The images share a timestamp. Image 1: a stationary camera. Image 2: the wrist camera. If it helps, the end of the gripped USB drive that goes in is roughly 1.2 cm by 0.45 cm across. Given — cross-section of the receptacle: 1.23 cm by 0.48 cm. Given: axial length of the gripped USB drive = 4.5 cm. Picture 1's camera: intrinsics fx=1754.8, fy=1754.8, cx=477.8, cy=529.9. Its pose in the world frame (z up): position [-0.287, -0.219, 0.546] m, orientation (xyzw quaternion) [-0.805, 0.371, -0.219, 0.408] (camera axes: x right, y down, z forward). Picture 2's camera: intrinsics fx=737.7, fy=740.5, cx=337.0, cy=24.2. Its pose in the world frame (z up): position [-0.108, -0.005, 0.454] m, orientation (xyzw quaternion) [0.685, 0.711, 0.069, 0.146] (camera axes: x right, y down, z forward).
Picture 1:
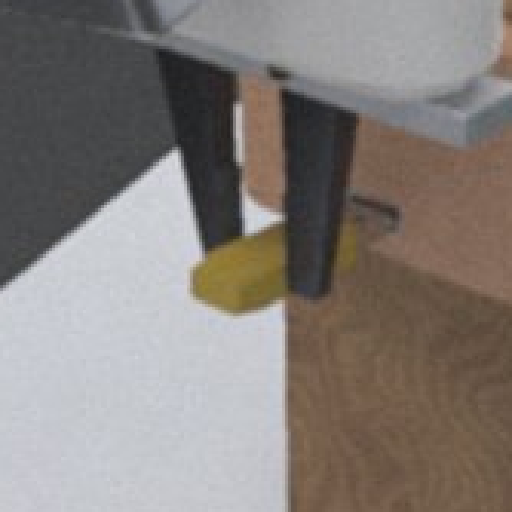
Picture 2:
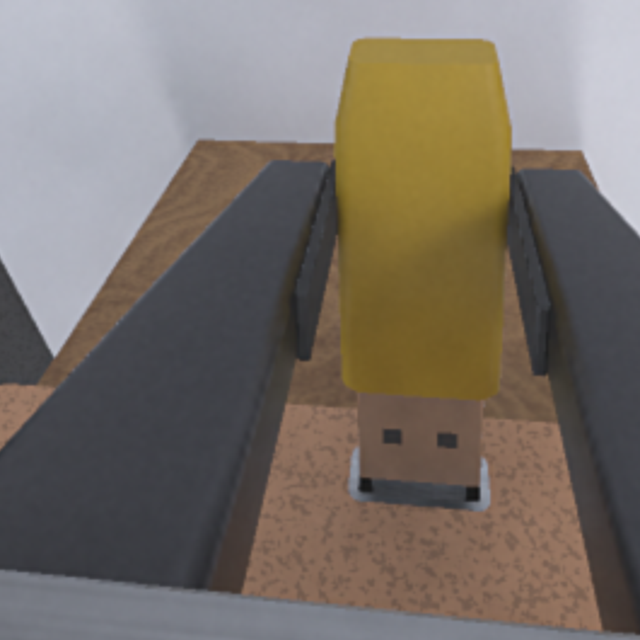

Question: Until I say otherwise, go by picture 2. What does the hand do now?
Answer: It's lined up and straight, so guide it straight in.
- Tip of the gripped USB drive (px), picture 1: (367, 216)
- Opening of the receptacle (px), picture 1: (372, 214)
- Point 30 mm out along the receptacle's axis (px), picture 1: (272, 263)
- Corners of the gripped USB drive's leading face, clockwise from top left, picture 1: (344, 197), (390, 214), (390, 235), (344, 218)
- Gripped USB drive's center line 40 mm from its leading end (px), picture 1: (230, 284)
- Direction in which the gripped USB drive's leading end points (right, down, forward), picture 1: [0.59, -0.44, 0.68]
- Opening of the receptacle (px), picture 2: (418, 476)
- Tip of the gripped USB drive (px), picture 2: (419, 464)
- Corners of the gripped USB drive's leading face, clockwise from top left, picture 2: (362, 441), (477, 450), (480, 488), (358, 479)
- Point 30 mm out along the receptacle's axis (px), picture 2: (421, 219)
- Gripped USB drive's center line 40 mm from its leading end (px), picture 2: (422, 100)
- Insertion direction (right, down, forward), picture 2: [0.02, 0.95, 0.30]
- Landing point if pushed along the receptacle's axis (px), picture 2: (419, 477)
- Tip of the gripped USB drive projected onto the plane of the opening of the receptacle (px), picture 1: (372, 213)
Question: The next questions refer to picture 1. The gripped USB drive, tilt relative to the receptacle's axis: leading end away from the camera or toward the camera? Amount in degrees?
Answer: 0°
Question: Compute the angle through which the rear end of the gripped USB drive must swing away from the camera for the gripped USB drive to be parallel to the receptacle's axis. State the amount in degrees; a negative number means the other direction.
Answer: 0
